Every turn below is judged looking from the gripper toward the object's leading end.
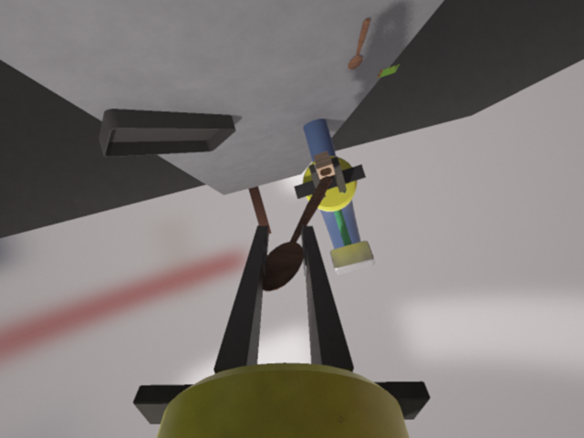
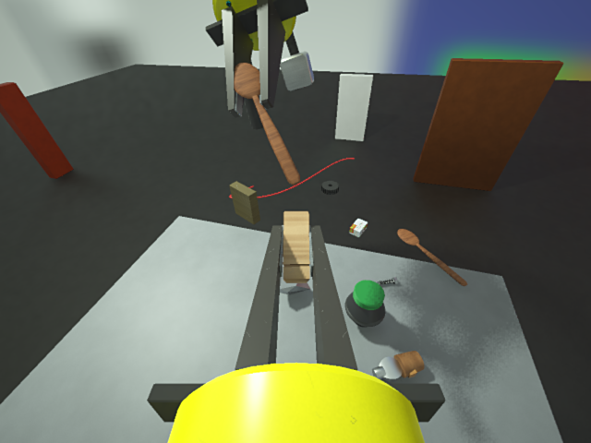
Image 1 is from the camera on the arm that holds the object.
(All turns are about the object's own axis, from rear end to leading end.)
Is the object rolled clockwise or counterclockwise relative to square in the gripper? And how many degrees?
18° counterclockwise
